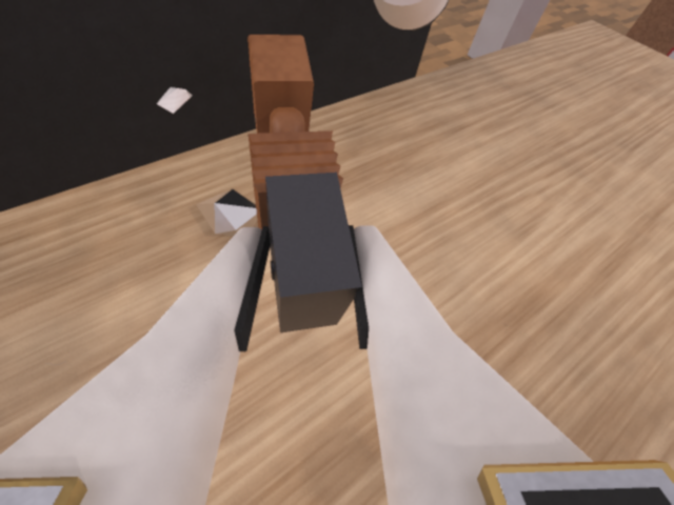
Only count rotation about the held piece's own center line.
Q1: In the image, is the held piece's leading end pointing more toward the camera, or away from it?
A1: Away

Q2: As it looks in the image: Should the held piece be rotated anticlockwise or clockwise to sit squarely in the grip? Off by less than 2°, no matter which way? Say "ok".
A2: Anticlockwise
